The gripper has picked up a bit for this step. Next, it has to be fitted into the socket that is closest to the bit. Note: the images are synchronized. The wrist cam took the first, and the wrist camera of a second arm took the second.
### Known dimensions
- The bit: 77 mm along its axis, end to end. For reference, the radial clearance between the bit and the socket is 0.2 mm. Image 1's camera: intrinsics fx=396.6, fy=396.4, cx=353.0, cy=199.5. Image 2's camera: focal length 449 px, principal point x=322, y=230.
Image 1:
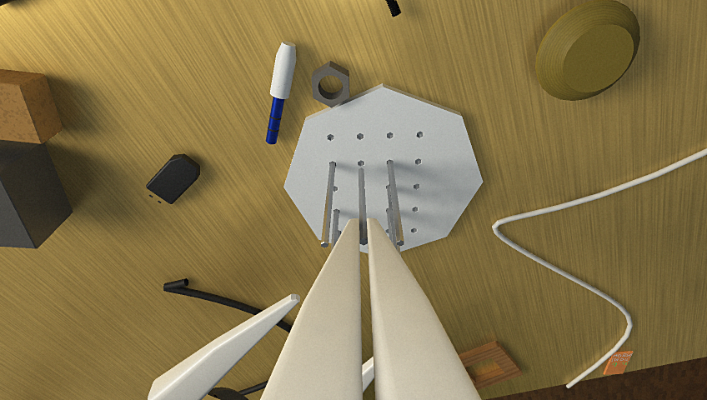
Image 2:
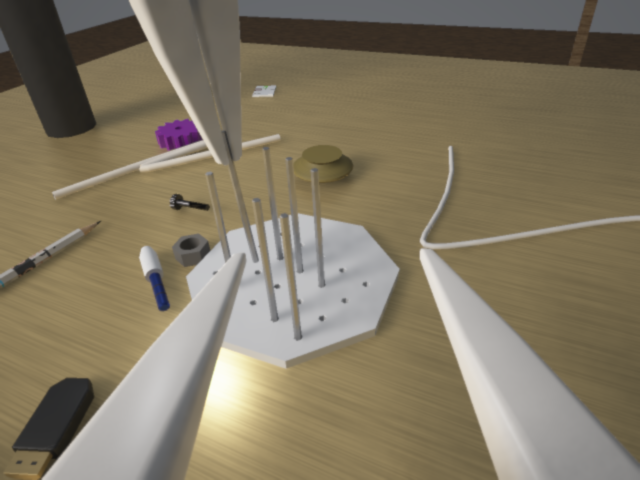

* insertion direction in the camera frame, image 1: [0.01, -0.58, 0.82]
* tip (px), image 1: x=361, y=170
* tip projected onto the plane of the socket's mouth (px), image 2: x=257, y=272
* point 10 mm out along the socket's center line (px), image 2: x=255, y=258
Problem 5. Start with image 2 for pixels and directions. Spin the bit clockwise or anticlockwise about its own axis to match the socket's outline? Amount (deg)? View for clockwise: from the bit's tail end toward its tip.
Hard to tell from this view: somewhere between 15 degrees clockwise and 27 degrees anticlockwise. A closer look or another angle would help.
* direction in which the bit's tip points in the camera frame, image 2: [0.14, 0.86, 0.49]
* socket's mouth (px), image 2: x=258, y=272
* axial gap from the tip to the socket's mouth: 8.0 mm
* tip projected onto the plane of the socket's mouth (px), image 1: x=361, y=163
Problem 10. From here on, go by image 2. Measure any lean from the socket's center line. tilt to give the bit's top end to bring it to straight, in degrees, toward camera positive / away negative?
+8°
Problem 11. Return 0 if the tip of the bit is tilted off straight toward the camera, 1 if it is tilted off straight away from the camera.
0
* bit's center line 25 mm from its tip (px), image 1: x=361, y=188
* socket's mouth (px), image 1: x=361, y=163
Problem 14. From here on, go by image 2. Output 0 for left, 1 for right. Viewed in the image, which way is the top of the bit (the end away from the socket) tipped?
0
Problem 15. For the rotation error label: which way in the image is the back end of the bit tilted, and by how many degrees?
Left, 4°
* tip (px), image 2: x=256, y=261
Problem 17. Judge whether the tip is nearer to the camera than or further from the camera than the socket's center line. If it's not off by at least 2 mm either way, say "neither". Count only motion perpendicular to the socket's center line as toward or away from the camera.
neither
